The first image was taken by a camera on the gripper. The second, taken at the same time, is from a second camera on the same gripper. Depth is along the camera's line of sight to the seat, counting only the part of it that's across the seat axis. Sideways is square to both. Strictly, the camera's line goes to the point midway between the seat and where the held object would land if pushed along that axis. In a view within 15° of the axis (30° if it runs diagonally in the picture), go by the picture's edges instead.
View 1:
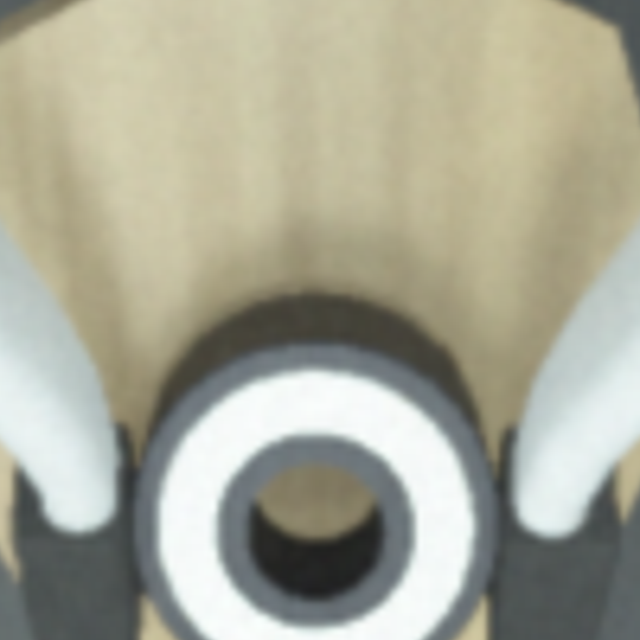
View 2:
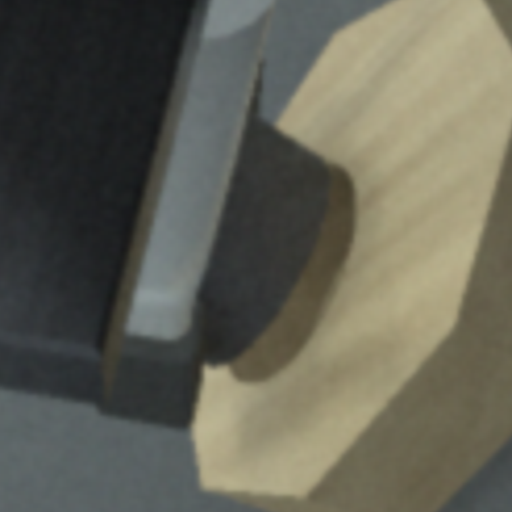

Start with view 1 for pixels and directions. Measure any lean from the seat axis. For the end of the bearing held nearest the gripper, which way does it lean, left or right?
left
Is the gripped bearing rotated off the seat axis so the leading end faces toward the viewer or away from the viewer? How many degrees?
2° away
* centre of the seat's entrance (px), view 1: (311, 458)
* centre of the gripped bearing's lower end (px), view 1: (316, 473)
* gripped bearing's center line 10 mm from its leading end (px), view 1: (315, 512)
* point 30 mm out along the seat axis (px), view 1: (347, 582)
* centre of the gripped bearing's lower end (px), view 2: (258, 261)
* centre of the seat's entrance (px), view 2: (285, 274)
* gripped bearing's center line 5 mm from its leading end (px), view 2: (227, 244)
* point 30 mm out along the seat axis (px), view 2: (87, 182)
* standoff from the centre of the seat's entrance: 4.4 mm
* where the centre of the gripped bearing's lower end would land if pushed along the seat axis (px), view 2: (285, 274)
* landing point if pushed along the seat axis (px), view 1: (311, 457)
